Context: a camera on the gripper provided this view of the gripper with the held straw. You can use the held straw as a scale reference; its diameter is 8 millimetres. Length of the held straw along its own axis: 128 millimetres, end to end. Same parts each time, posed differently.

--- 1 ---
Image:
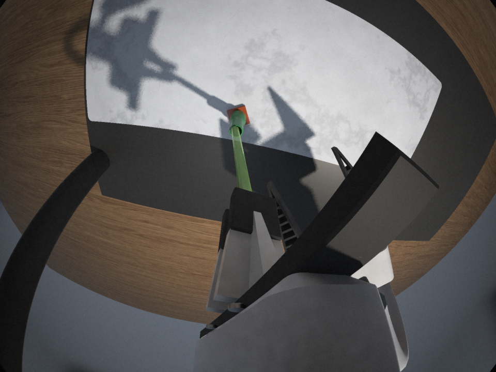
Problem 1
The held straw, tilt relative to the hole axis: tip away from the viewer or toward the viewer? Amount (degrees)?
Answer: toward, 1 deg

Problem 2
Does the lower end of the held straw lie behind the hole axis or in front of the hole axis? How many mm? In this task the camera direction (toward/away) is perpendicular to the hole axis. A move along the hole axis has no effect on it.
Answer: in front, 2.1 mm

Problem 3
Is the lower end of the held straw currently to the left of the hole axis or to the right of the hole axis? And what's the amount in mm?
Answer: left, 1.5 mm

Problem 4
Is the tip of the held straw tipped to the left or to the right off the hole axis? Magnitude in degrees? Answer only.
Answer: left, 7 deg

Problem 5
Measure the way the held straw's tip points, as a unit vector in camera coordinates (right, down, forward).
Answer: [-0.12, -0.62, 0.78]

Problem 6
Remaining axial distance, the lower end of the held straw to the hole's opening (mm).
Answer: Unclear from this far: probably 0 to 20 mm. A closer look would settle it.

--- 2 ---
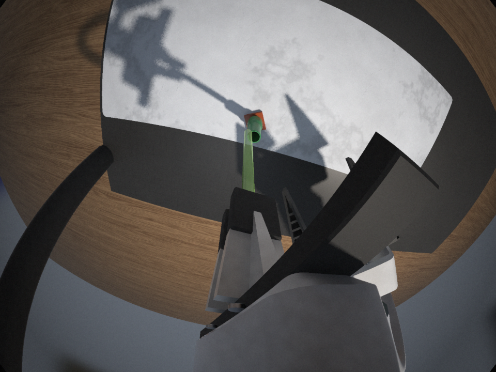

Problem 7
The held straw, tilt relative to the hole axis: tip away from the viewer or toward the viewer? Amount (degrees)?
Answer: toward, 1 deg

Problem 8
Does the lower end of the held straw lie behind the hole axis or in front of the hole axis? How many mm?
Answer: in front, 4.7 mm

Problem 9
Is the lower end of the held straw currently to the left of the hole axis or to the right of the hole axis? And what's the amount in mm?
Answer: left, 7.0 mm

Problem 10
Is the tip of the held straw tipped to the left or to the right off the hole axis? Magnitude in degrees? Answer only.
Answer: left, 3 deg

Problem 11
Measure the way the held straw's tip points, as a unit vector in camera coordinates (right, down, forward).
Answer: [0.00, -0.59, 0.80]

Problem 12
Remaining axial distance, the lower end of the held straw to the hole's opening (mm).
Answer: Unclear from this far: probably 0 to 21 mm. A closer look would settle it.

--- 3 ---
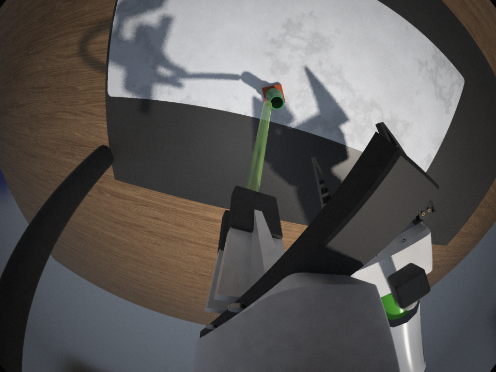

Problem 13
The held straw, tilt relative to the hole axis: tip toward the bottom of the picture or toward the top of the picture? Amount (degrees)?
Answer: up, 17 deg

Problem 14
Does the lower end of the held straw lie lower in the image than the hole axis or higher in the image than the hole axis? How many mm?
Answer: lower, 1.4 mm

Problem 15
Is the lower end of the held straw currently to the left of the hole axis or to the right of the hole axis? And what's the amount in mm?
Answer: left, 9.1 mm

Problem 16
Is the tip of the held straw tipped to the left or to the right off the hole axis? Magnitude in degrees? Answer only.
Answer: right, 5 deg

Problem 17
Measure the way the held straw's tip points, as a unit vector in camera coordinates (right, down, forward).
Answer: [0.16, -0.78, 0.60]

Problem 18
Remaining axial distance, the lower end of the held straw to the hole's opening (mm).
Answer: Unclear when looking along the axis: probably 1 to 21 mm. A look from the side would settle it.

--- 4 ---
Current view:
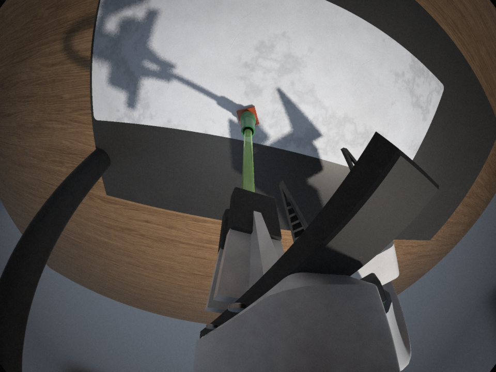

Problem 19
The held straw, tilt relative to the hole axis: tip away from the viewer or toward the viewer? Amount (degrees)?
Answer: 0 deg

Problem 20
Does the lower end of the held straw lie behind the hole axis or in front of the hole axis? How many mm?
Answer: 0.0 mm

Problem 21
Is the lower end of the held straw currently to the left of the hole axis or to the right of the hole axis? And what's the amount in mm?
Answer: 0.0 mm

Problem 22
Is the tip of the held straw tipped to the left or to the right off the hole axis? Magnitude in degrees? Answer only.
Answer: 0 deg

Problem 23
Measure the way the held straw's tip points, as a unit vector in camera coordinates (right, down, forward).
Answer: [0.00, -0.59, 0.80]

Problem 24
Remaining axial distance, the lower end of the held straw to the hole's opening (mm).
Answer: Unclear from this far: probably 0 to 21 mm. A closer look would settle it.

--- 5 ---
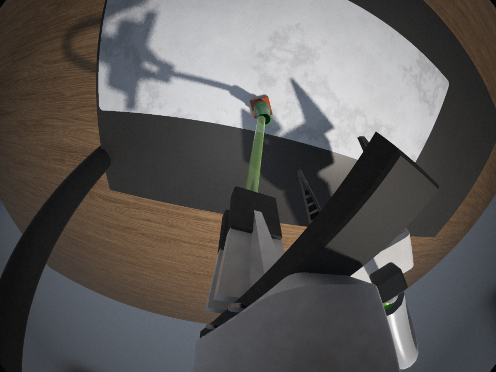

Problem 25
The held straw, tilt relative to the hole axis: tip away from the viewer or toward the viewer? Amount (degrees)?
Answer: toward, 5 deg

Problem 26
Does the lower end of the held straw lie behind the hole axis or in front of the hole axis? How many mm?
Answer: in front, 2.5 mm

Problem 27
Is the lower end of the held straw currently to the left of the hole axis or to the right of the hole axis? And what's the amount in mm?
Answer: left, 3.1 mm

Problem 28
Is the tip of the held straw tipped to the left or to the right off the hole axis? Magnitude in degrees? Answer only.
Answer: right, 8 deg

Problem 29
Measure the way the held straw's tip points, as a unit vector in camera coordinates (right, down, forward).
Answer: [0.12, -0.69, 0.72]

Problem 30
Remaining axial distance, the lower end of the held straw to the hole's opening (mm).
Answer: Unclear from this far: probably 2 to 24 mm. A closer look would settle it.

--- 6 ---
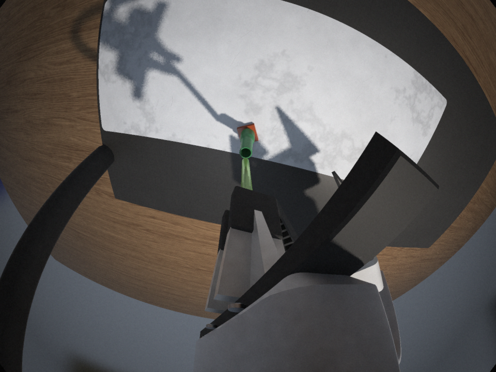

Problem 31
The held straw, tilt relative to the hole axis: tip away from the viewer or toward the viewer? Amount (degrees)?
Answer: away, 18 deg

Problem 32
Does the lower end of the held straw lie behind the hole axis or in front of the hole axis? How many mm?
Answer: behind, 5.5 mm

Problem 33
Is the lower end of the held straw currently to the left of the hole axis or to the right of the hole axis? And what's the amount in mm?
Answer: right, 0.8 mm

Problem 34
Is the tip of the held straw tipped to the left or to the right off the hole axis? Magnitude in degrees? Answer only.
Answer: left, 2 deg

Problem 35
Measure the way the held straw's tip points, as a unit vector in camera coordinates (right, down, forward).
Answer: [-0.02, -0.35, 0.94]

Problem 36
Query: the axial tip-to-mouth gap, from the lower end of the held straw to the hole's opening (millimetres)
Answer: 10.0 mm

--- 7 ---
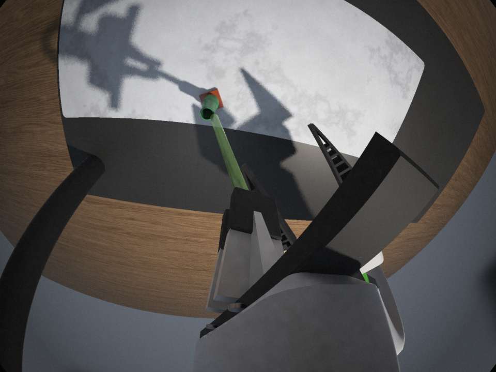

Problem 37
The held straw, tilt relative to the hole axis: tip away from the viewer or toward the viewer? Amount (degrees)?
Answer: toward, 3 deg

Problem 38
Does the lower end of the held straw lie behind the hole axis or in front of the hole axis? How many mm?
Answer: behind, 0.6 mm

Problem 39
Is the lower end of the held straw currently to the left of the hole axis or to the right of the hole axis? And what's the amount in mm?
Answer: right, 7.9 mm

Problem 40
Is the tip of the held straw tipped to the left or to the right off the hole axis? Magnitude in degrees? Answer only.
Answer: left, 13 deg

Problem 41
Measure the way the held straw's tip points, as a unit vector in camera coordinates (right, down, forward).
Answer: [-0.29, -0.69, 0.66]

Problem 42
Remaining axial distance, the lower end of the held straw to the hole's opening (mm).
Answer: Unclear from this far: probably 1 to 22 mm. A closer look would settle it.

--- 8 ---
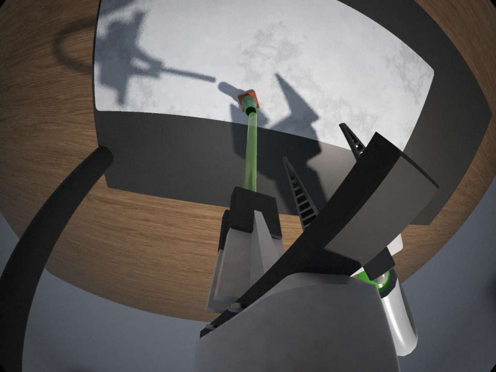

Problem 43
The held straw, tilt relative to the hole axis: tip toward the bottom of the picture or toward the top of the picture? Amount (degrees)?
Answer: up, 8 deg

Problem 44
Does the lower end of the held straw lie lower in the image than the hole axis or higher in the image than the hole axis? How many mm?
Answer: higher, 1.8 mm

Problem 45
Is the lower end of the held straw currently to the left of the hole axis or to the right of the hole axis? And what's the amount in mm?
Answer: right, 1.0 mm

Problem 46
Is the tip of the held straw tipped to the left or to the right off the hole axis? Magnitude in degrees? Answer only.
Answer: right, 4 deg

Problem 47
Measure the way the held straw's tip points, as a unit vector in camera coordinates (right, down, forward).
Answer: [0.04, -0.71, 0.70]

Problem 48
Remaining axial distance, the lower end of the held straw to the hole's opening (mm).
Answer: Unclear from this far: probably 21 to 44 mm. A closer look would settle it.
